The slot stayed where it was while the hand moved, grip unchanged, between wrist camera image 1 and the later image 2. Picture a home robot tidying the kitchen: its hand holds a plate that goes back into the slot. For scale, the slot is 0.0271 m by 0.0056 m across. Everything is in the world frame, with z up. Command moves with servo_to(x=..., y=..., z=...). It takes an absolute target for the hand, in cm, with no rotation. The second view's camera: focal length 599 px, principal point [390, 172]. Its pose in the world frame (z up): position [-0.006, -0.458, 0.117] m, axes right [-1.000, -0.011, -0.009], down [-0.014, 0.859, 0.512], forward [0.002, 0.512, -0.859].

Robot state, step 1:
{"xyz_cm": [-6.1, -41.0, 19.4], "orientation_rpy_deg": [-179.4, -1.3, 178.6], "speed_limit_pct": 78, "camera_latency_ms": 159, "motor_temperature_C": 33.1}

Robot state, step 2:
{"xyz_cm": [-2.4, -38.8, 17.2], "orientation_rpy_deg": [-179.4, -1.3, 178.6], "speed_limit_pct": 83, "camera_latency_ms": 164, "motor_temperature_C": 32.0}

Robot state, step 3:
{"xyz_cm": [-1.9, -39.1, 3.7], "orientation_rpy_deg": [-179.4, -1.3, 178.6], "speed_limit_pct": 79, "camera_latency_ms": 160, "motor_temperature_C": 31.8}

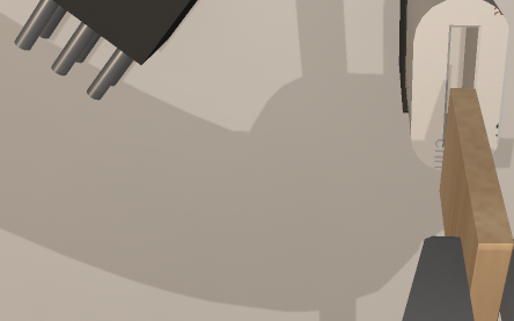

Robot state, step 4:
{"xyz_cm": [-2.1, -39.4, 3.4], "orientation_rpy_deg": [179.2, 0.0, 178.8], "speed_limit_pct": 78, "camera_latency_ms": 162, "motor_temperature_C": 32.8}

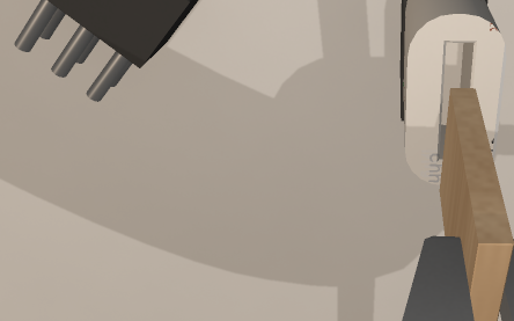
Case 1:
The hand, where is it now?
[-2.1, -39.4, 3.4]
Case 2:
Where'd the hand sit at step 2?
[-2.4, -38.8, 17.2]
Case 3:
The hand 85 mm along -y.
servo_to(x=-2.1, y=-47.9, z=3.4)
